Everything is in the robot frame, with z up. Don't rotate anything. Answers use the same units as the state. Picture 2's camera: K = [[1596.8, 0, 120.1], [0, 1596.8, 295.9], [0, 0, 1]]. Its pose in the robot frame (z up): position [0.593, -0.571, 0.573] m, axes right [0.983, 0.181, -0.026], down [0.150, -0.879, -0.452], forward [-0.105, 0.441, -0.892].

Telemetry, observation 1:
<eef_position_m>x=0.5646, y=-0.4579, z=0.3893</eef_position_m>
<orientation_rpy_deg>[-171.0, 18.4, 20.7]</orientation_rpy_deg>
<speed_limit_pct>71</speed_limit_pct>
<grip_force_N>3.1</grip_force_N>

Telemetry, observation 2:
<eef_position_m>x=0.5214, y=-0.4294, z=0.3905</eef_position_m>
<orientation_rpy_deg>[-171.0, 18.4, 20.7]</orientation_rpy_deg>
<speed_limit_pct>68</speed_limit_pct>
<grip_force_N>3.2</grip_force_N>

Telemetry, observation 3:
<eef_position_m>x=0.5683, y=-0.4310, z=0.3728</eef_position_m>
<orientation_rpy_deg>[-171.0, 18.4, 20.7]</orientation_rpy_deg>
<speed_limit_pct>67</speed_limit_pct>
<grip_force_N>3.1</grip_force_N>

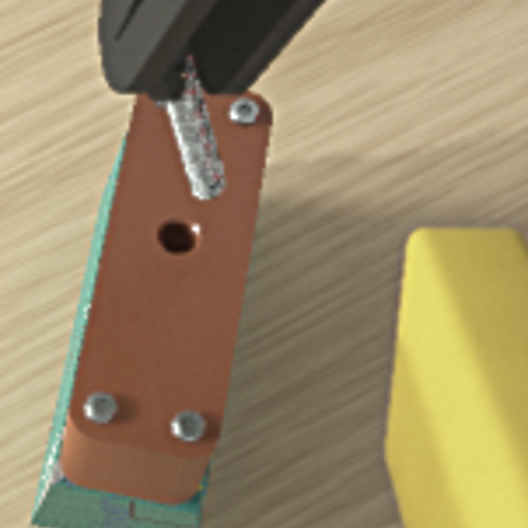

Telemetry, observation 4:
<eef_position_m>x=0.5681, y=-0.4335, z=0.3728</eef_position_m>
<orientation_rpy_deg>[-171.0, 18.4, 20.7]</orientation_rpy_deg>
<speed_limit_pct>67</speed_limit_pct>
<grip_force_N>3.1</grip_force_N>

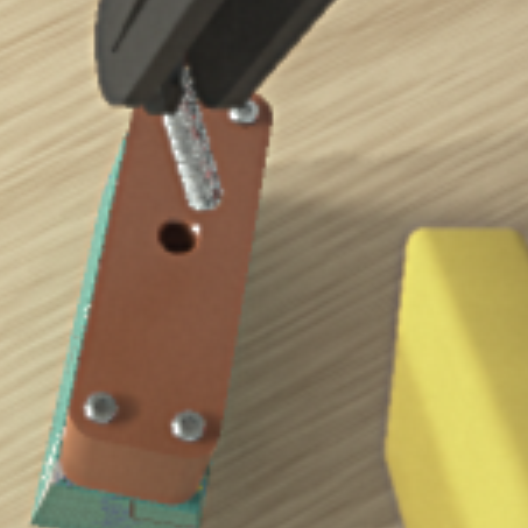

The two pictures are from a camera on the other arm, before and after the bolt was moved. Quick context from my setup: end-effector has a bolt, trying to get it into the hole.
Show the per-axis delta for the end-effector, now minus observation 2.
x=0.0467, y=-0.0041, z=-0.0177

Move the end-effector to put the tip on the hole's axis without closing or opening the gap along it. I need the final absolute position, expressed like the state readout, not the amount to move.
x=0.5654, y=-0.4345, z=0.3731
